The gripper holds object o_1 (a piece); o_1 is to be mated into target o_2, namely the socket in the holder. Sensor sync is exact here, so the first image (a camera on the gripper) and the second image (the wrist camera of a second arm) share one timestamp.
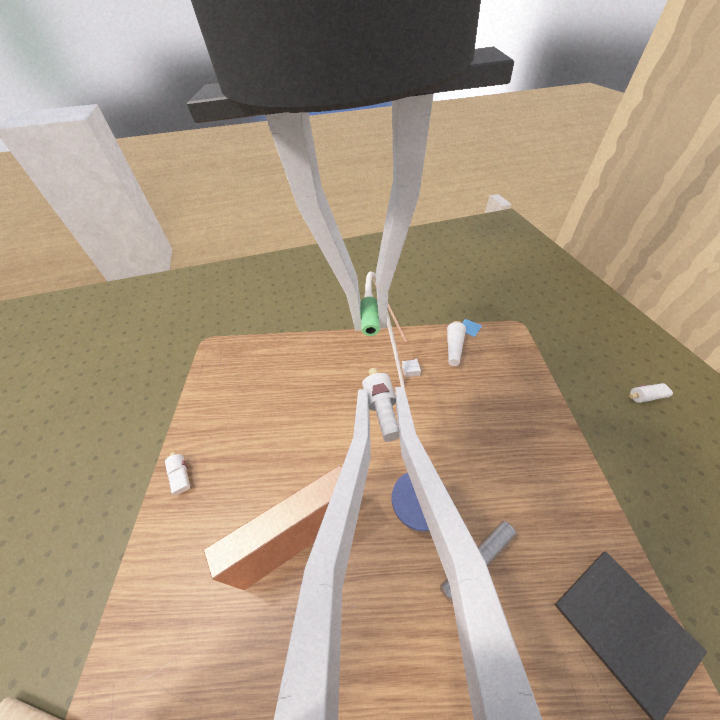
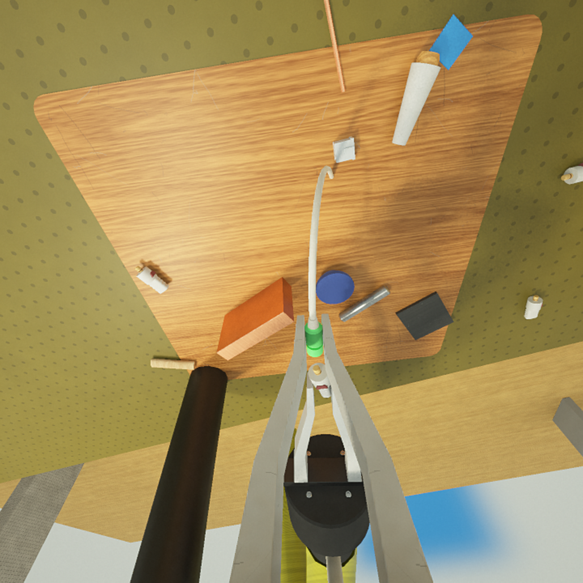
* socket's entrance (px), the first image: (370, 330)
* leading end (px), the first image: (372, 369)
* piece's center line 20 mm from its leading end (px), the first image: (382, 404)
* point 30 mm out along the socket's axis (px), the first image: (373, 375)
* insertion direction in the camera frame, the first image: [-0.03, -0.81, 0.59]
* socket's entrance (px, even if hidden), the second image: (315, 350)
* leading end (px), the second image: (315, 367)
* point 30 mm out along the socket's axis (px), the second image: (316, 376)
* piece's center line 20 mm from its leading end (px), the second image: (321, 380)
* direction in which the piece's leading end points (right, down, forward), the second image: [-0.29, -0.66, -0.70]
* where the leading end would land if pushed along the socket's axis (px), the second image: (314, 346)
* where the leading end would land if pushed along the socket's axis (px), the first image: (370, 334)
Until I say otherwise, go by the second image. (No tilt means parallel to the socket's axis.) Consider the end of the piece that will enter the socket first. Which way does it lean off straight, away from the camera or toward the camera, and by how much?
Toward the camera, 5°
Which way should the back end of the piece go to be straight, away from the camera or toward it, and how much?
Toward the camera, 5 degrees.
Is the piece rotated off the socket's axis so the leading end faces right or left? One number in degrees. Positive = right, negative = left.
-11
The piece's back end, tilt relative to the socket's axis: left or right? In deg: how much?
11 deg right
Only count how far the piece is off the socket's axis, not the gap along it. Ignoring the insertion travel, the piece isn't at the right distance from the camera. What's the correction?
Bring it closer to the camera.
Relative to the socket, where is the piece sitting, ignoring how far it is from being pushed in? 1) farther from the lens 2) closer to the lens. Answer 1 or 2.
1
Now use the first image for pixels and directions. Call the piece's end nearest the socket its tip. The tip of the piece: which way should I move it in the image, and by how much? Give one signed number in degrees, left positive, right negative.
-11°
